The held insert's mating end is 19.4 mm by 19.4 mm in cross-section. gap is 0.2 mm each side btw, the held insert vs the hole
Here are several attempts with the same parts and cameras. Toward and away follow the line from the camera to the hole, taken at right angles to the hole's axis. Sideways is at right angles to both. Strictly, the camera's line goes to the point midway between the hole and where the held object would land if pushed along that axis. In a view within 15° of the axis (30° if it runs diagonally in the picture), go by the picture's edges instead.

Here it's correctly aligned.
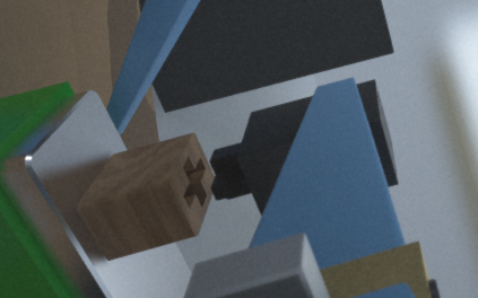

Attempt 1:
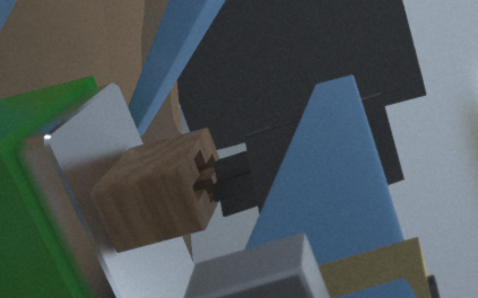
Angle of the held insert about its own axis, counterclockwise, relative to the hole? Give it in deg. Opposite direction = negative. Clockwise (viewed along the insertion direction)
-25

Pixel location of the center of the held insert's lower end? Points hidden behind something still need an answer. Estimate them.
[220, 187]

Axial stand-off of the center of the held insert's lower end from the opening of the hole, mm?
6.8 mm

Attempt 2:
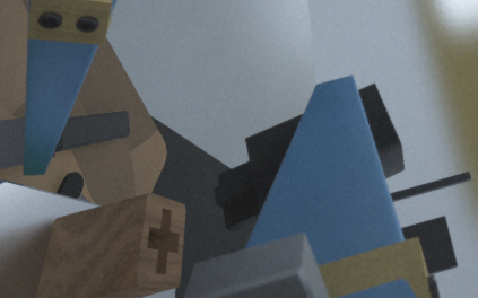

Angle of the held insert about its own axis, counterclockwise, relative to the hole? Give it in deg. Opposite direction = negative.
-2

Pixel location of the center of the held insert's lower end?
[224, 203]

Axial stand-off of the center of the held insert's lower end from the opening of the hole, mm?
20.8 mm

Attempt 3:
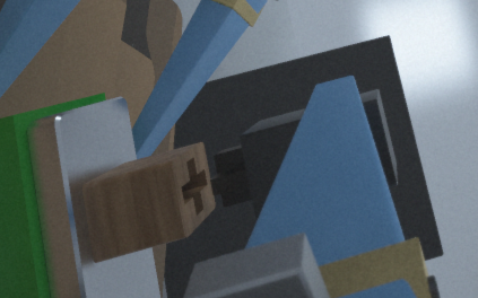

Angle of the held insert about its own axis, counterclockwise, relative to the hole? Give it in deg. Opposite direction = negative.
0

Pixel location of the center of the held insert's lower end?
[221, 178]

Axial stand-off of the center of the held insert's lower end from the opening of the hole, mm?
10.0 mm

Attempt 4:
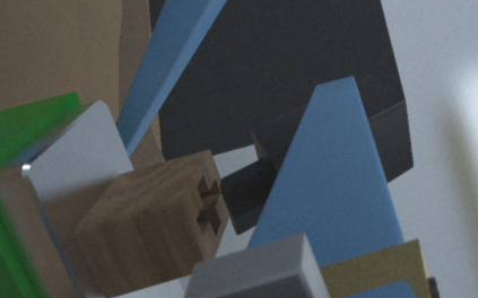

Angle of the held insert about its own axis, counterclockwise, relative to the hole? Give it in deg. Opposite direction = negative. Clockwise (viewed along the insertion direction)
7

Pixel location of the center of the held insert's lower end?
[228, 208]

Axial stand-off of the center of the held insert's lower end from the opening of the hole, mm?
6.9 mm
